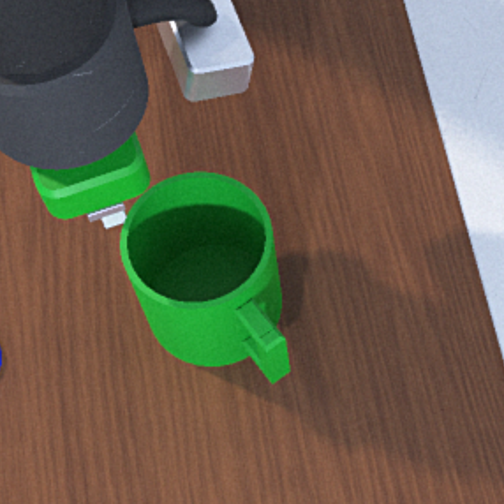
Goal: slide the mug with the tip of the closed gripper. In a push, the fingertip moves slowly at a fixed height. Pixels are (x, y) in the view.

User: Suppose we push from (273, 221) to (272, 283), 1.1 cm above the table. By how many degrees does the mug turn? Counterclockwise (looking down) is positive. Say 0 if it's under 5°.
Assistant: -25

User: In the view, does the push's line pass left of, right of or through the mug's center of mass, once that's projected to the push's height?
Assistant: Right of it

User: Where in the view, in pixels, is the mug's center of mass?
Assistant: (213, 285)

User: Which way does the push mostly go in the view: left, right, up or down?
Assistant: down
